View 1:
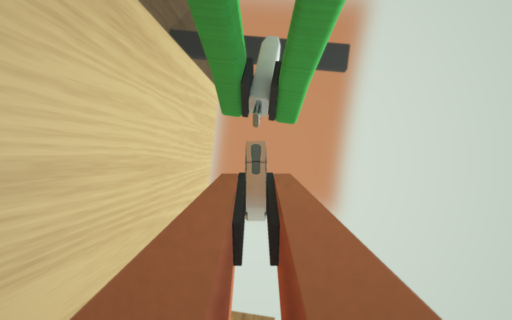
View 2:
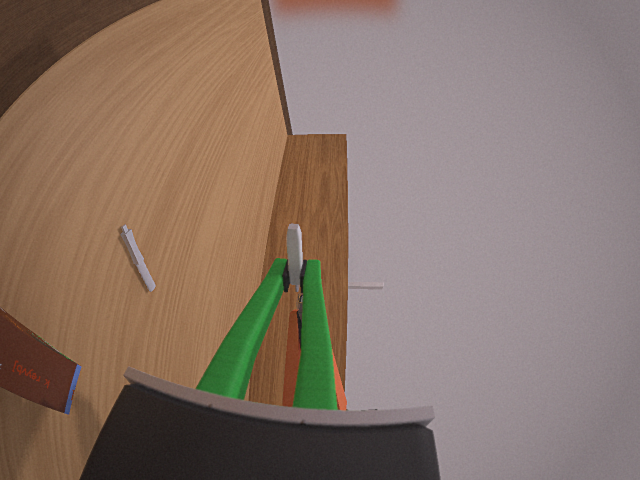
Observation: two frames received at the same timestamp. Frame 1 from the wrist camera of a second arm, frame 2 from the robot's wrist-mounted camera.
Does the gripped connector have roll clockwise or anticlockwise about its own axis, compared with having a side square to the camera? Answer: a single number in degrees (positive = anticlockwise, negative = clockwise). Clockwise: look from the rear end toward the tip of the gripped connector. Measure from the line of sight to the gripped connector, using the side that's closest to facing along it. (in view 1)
-7
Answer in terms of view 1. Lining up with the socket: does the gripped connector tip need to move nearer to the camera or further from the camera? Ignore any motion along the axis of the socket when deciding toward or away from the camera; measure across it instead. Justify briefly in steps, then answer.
View 1: tip at (255, 120), socket at (256, 151)
View 2: tip at (297, 288), socket at (301, 298)
Let g be the gap along the axis, d the offset away from view 1's camera, and s the offset to the right in view 1
s ≈ -0.1 mm
In view 1 it looks 11.6 mm out along the axis: 0.83 g - 0.56 d = 11.6
In view 2 it looks 7.6 mm out along the axis: 0.76 g + 0.61 d - 0.2 s = 7.6
Solving: g = 12.1 mm, d = -2.7 mm
Final answer: further
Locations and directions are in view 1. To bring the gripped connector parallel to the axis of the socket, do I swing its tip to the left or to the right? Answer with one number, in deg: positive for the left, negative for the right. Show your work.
Tip at (255, 120)
30 mm back along its center line: (267, 68)
If it were straight, that would be at (255, 67)
The difference has a component of 11.3 px to the right
At about 2.32 px/mm, that's 11.3 / 2.32 = 4.9 mm
Its rear end leans asin(4.9 / 30) = 9° that way, so its tip points to the left
Final answer: -9
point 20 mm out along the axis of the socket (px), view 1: (256, 110)
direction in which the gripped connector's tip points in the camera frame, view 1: [-0.16, 0.83, -0.54]
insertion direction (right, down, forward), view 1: [0.00, 0.84, -0.54]
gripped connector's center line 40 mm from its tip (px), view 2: (294, 237)
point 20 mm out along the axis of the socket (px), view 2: (295, 277)
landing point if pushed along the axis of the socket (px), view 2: (300, 301)
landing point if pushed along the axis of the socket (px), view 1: (255, 147)
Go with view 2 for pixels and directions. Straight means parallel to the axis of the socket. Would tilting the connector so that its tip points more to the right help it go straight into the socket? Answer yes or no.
yes
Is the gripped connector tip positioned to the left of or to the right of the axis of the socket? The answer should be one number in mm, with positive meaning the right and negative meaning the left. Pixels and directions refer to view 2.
-0.9
